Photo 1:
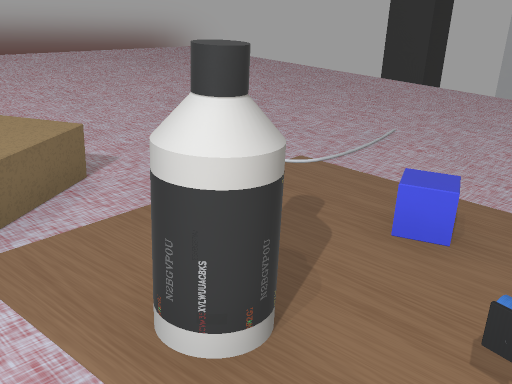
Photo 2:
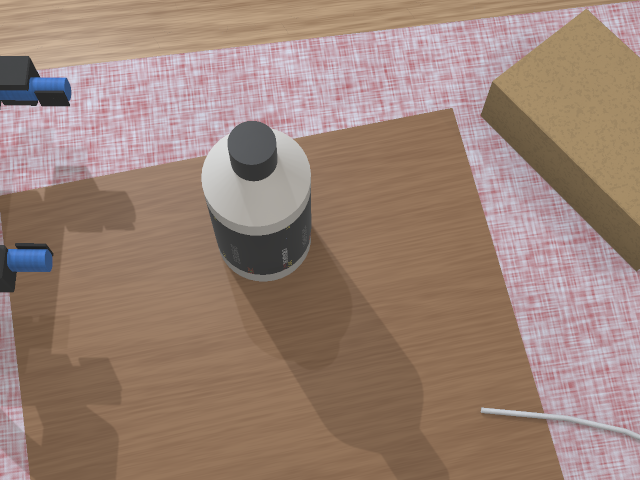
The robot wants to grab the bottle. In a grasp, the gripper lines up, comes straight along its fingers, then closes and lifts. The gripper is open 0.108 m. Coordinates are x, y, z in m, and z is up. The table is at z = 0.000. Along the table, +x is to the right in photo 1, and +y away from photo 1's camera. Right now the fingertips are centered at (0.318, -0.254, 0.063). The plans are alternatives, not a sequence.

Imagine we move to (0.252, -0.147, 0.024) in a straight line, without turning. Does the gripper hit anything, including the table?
Yes

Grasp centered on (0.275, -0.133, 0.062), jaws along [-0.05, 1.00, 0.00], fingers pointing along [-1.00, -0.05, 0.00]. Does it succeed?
No.
